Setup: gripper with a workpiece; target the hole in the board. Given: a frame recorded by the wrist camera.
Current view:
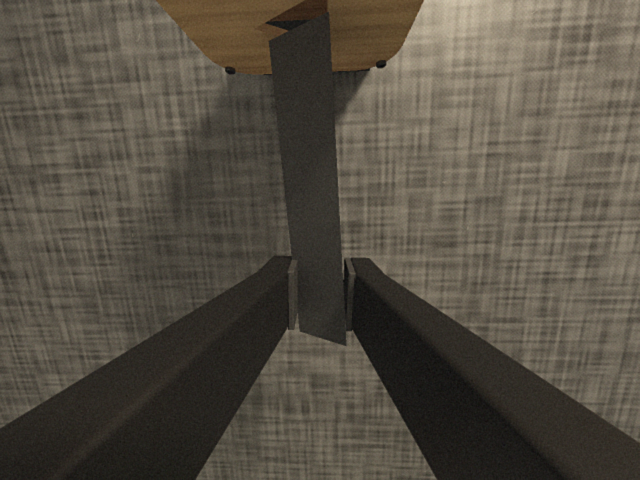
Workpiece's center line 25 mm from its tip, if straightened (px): (309, 123)
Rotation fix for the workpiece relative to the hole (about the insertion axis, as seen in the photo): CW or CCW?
CCW
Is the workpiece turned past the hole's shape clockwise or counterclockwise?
clockwise
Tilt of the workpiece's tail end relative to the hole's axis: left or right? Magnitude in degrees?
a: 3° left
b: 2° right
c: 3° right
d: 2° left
c
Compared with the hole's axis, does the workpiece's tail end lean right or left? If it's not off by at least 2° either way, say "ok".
Right
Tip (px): (308, 37)
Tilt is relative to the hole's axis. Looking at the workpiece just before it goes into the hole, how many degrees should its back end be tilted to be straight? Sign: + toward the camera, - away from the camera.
+3°
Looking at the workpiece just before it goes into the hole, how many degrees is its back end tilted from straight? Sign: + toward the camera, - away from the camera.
-3°
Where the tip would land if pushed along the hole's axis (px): (307, 27)
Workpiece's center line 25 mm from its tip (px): (314, 124)
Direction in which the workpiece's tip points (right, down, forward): [-0.07, -0.97, -0.24]
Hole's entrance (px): (302, 26)
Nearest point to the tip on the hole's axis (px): (303, 36)
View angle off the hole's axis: 58°
